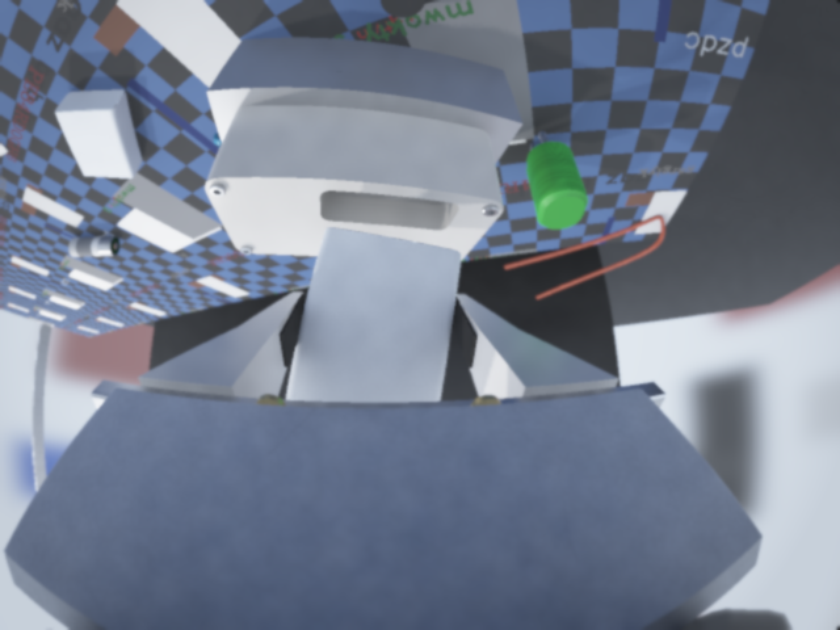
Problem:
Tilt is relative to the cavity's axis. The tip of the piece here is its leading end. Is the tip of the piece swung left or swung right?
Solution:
It's swung right.
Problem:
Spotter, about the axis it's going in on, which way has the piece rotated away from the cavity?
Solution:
Counterclockwise
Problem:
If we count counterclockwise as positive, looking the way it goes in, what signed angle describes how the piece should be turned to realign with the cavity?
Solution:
-7°
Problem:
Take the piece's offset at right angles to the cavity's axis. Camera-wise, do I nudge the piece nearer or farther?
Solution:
nearer
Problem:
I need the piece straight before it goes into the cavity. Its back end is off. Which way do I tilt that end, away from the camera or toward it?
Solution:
Toward the camera.
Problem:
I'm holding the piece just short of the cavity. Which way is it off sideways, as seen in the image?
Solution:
Right.
